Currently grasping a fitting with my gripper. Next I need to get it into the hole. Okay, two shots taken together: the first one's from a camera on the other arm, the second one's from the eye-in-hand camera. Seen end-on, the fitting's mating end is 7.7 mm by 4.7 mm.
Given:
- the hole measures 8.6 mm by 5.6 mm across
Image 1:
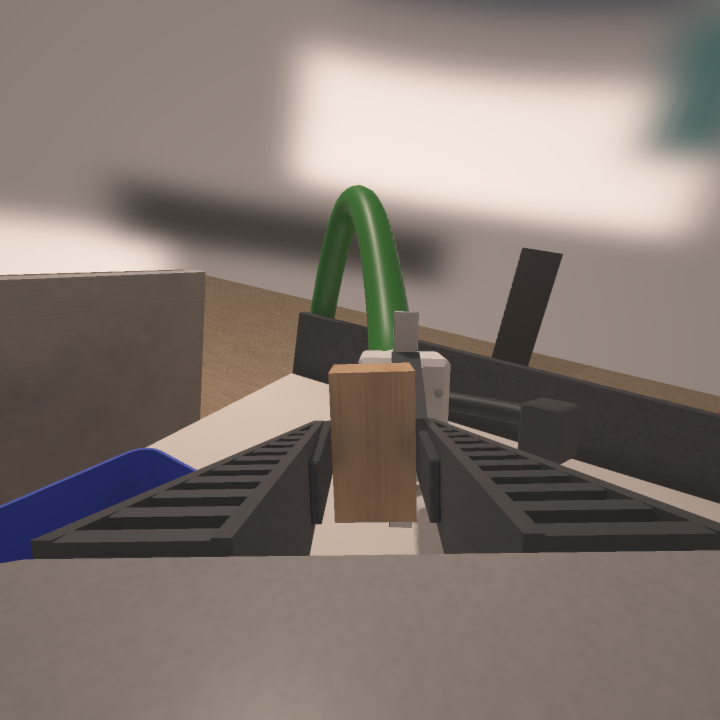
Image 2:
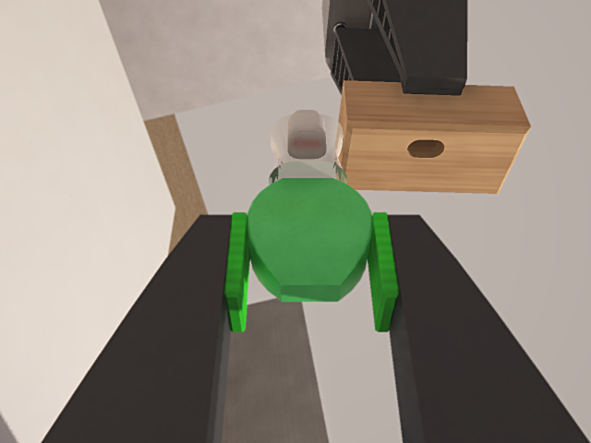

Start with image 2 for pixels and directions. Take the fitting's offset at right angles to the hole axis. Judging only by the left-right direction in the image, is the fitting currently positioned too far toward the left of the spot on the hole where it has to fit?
Yes
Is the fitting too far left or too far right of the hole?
left
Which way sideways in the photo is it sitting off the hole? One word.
left
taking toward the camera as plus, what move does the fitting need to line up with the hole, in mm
-17.6 mm
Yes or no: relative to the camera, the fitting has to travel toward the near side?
No
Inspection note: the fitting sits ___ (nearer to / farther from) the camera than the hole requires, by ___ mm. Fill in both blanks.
Nearer to, 17.6 mm
